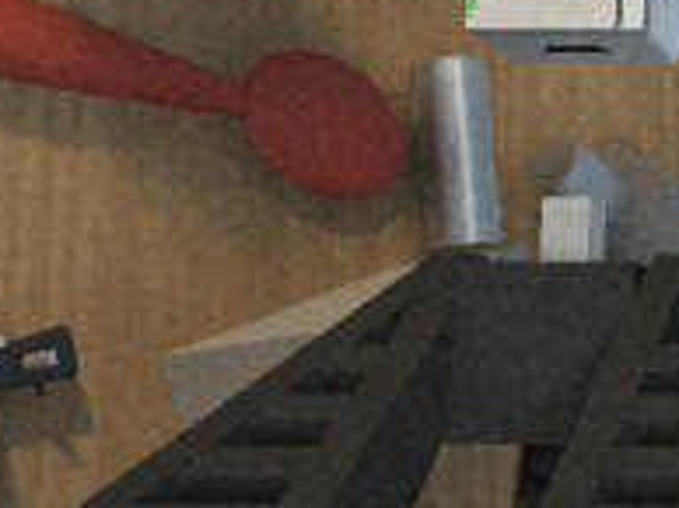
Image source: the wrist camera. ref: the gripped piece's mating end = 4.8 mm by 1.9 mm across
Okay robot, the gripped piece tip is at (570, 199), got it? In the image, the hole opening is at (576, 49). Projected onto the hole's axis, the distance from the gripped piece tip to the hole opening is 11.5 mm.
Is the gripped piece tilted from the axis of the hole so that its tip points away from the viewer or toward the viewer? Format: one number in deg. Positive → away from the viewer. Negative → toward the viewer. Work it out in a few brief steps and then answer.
If it were straight, the gripped piece would be seen about 82° from end-on
It's seen about 82° from end-on
Its tail end leans 82 - 82 = 0°
So: 0
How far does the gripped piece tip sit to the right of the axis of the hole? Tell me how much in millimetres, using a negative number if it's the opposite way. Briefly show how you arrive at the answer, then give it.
Tip at (570, 199), hole at (576, 49)
Gap along the axis ≈ 11.5 mm
Pushed straight in, it lands at (578, 50)
Its miss has a component of 1.8 px to the right
Scale that way ≈ 13.66 px/mm
Offset = 1.8 / 13.66 = 0.1 mm
So: +0.1
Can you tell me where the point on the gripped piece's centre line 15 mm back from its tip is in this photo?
(560, 400)
